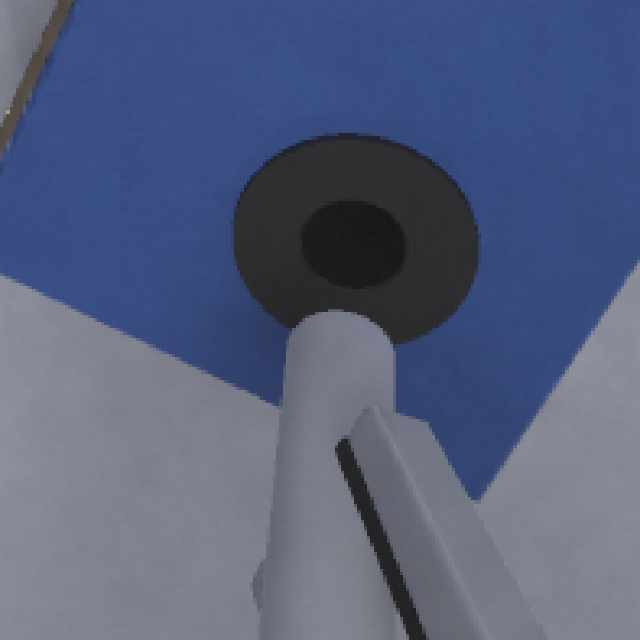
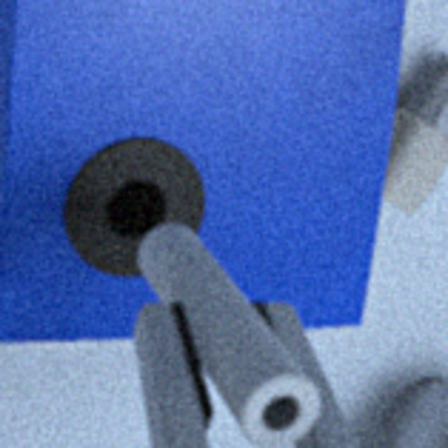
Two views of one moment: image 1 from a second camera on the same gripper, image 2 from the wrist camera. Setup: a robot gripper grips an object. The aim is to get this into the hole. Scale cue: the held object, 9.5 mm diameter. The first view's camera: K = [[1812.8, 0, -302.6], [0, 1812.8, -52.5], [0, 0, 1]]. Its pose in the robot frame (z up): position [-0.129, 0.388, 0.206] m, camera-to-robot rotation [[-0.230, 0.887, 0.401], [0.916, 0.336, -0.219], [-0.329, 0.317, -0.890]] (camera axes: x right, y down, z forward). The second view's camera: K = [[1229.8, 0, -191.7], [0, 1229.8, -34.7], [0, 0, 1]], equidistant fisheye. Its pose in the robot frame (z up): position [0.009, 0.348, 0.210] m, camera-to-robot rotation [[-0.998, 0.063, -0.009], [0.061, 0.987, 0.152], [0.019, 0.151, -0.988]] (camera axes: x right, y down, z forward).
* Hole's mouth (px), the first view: [352, 246]
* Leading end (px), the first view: [340, 355]
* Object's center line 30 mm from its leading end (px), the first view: [329, 562]
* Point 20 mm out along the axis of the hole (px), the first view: [351, 346]
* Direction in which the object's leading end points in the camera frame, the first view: [0.34, -0.34, 0.88]
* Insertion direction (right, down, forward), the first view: [0.33, -0.32, 0.89]
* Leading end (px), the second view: [169, 253]
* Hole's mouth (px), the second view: [136, 209]
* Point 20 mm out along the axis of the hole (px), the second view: [172, 255]
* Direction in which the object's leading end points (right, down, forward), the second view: [0.01, -0.15, 0.99]
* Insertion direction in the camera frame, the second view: [-0.02, -0.15, 0.99]
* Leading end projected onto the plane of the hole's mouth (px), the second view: [131, 206]
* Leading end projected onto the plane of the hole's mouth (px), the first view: [343, 250]
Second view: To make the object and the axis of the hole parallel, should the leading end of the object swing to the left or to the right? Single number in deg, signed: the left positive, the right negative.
2
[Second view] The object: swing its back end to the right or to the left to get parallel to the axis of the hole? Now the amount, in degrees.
Right, 2°
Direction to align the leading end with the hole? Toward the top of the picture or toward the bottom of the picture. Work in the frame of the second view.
Down
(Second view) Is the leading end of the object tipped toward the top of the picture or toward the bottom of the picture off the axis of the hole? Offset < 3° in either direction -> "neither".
neither
